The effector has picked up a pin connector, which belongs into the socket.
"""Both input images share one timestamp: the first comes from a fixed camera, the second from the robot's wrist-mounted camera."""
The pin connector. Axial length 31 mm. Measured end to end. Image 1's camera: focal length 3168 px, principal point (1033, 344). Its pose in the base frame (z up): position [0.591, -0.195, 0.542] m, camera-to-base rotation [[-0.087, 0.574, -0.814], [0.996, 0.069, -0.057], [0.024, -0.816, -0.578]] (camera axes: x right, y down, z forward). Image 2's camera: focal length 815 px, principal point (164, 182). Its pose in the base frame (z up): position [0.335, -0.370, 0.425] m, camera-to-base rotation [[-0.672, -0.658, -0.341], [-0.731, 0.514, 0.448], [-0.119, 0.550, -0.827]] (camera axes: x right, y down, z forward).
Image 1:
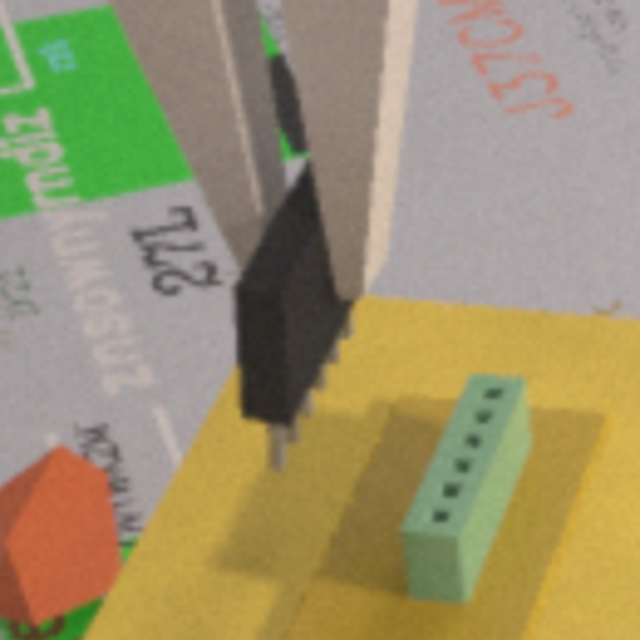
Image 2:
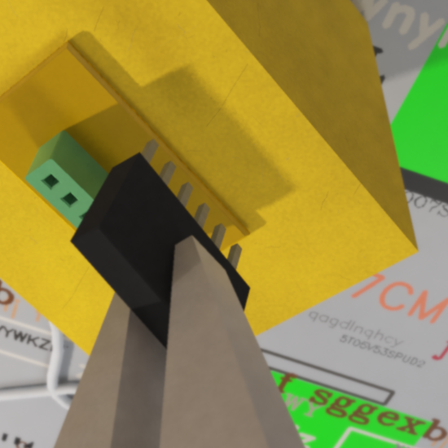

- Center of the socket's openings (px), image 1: (465, 451)
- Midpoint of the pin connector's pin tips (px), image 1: (312, 399)
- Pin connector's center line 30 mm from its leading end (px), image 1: (304, 213)
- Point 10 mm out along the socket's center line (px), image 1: (459, 386)
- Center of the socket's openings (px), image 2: (97, 226)
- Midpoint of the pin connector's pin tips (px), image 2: (195, 196)
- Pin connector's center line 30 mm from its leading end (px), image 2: (151, 307)
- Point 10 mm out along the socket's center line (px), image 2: (87, 259)
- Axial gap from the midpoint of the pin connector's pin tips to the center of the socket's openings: 2.4 mm
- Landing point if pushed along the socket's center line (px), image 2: (197, 189)
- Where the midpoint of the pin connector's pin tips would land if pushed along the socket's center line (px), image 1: (314, 414)
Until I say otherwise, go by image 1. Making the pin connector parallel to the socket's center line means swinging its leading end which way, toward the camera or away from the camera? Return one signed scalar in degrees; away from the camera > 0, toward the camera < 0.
-6.7
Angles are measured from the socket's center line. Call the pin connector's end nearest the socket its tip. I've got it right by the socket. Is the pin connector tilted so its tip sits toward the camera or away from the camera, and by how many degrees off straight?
Tip away from the camera, 6.7°
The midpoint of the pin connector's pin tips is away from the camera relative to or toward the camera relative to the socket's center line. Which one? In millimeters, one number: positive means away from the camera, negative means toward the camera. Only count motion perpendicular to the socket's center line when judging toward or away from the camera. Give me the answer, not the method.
11.5
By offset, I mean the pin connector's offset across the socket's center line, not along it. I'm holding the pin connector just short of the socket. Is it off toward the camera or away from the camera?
It's off away from the camera.
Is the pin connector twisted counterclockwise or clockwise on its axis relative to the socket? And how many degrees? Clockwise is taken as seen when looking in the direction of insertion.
Clockwise, 2.6°
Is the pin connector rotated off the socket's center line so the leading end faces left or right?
Left
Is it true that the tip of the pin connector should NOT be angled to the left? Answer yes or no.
yes
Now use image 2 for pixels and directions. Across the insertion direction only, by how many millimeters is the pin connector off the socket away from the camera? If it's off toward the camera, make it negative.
-13.5 mm
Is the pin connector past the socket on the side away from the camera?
No
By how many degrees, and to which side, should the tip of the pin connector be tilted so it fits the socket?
7.6° to the left
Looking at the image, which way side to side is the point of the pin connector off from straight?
Right
